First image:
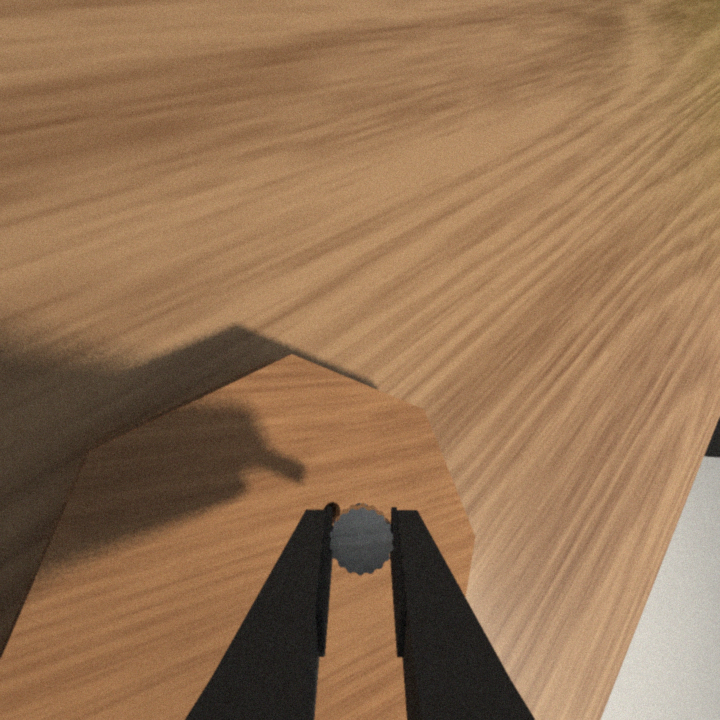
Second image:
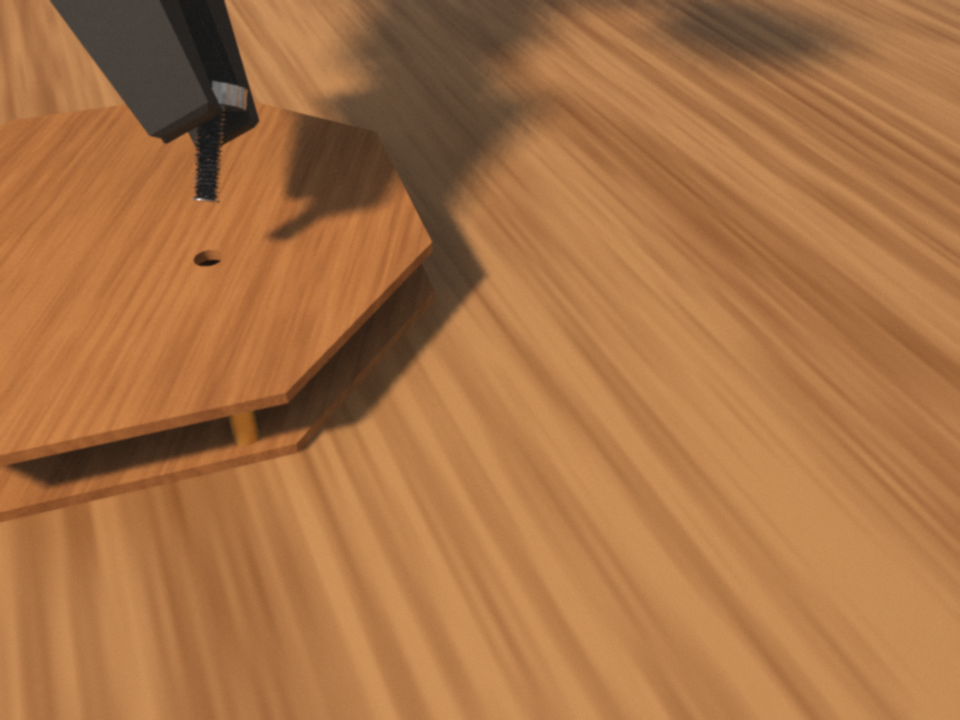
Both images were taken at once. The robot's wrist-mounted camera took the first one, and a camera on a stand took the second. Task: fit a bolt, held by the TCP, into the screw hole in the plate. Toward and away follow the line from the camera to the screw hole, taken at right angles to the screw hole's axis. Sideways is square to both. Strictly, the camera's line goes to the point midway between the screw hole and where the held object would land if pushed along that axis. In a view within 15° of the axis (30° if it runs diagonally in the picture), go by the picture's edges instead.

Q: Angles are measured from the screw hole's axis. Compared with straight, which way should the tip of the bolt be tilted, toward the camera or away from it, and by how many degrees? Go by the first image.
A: Toward the camera, 32°
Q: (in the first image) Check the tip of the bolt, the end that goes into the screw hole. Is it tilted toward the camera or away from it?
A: Away from it
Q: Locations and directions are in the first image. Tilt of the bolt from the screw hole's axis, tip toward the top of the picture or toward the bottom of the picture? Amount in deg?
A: up, 14 deg
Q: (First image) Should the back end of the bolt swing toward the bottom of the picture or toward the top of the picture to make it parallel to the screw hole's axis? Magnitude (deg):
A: up, 14 deg
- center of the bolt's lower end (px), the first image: [361, 513]
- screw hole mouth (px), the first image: [331, 513]
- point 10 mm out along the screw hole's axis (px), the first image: [349, 520]
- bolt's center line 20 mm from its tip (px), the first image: [361, 535]
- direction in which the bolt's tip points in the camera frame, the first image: [0.01, 0.11, 0.99]
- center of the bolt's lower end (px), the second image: [205, 201]
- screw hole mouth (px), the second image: [208, 258]
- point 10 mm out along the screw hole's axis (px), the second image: [199, 220]
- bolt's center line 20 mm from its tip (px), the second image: [211, 105]
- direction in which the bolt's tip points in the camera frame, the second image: [-0.09, 0.99, 0.12]
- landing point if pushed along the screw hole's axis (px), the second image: [219, 260]
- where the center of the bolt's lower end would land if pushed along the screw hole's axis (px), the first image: [333, 502]
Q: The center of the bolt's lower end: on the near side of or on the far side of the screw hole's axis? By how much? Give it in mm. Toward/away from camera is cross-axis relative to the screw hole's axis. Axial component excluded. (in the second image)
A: near side, 2.0 mm
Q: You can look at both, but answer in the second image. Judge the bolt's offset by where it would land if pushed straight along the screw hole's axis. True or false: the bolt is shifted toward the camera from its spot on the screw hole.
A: True
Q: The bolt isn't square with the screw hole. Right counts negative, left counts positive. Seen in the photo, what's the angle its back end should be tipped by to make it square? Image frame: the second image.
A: 16°
